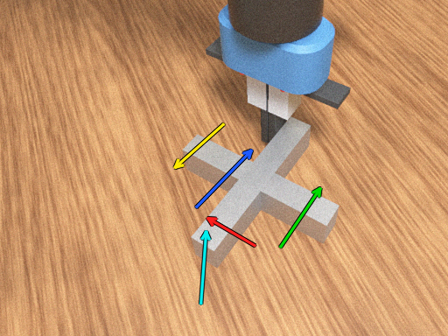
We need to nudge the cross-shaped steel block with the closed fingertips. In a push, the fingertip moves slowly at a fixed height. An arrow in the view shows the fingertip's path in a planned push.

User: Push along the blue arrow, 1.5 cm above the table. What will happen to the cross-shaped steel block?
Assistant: It slides, and turns clockwise by about 35° (seen from above).
